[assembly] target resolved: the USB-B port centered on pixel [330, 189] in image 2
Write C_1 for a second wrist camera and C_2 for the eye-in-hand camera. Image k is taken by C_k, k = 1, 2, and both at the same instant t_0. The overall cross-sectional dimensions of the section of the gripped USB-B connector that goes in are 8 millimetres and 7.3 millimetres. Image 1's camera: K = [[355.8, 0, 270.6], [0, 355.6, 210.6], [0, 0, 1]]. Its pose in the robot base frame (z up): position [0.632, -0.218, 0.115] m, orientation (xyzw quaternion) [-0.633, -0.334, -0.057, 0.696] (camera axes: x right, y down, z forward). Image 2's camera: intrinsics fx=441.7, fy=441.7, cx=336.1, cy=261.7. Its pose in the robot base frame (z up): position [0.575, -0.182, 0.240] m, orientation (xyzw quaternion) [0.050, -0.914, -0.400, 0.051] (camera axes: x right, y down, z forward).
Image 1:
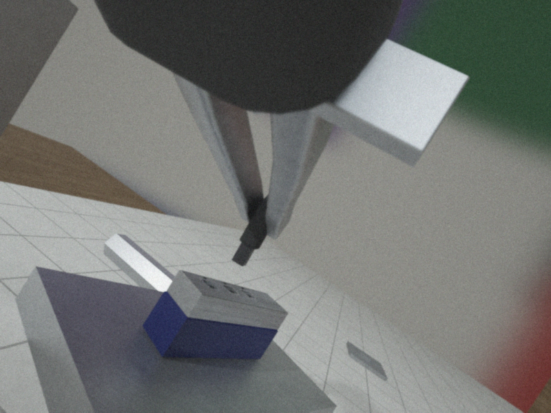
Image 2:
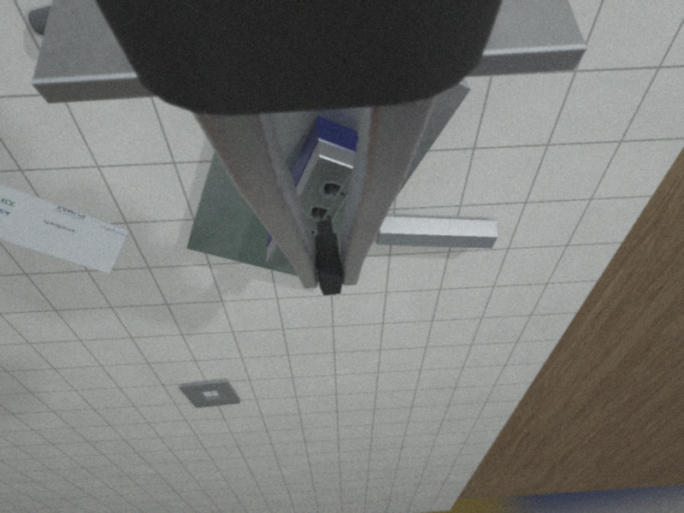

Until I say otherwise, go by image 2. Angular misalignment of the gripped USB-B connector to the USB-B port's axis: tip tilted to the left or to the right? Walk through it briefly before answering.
Tip at (324,225)
30 mm back along its center line: (329,268)
If it were straight, that would be at (326,269)
The difference has a component of 2.7 px to the right
At about 2.17 px/mm, that's 2.7 / 2.17 = 1.2 mm
Its back end leans asin(1.2 / 30) = 2° that way, so its tip points to the left
Answer: left
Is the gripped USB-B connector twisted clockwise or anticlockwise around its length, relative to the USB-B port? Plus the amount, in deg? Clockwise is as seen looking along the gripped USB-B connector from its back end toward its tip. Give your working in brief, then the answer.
Across its tip, its midline runs from (317,226) to (331,225)
Matched to the USB-B port, that would run from (317,223) to (330,227)
So it's rolled about 27° anticlockwise
Answer: anticlockwise, 27°
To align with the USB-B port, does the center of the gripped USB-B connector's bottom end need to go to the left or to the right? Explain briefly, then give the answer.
Tip at (324,225), USB-B port at (330,189)
Gap along the axis ≈ 17.0 mm
Pushed straight in, it lands at (323,203)
Its miss has a component of 8.4 px to the left
Scale that way ≈ 1.9 px/mm
Offset = 8.4 / 1.9 = 4.4 mm
Answer: right
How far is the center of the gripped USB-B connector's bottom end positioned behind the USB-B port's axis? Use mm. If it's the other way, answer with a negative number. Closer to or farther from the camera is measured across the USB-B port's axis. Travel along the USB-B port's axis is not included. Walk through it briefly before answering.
Image 2: tip at (324,225), USB-B port at (330,189)
Image 1: tip at (238,262), USB-B port at (210,284)
Let g be the gap along the axis, d the offset away from image 2's camera, and s the offset to the right in image 2
s ≈ -4.4 mm
In image 2 it looks 17.6 mm out along the axis: 0.62 g + 0.79 d + 0.01 s = 17.6
In image 1 it looks 18.5 mm out along the axis: 0.96 g + 0.27 d + 0.08 s = 18.5
Solving: g = 17.1 mm, d = 8.9 mm
Answer: 8.9
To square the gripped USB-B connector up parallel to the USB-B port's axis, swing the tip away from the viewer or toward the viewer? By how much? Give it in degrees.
toward, 2°
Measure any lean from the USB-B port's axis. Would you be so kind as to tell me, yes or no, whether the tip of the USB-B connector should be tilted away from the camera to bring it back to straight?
No
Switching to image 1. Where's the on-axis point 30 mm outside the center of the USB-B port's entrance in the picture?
(240,239)
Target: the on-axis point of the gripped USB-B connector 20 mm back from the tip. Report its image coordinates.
(255,232)
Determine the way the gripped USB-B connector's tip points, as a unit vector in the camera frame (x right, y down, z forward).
[-0.50, 0.87, 0.05]
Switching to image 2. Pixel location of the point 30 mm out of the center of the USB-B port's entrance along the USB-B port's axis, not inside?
(333,229)
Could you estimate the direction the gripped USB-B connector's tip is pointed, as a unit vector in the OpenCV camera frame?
[-0.09, -0.71, 0.70]
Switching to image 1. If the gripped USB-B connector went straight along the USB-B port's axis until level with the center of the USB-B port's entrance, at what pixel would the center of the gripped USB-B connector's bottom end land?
(222,287)
